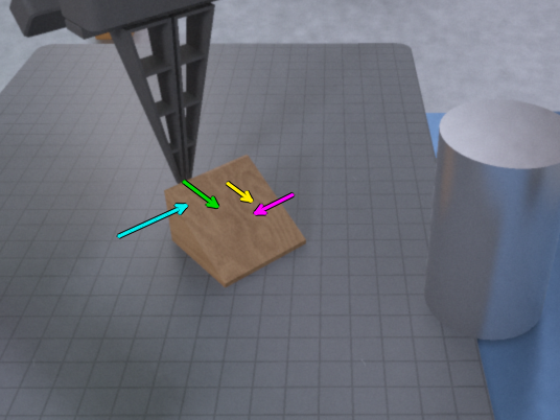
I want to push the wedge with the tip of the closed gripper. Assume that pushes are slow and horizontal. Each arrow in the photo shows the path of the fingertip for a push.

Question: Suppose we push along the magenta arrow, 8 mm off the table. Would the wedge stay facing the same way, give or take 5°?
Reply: Yes
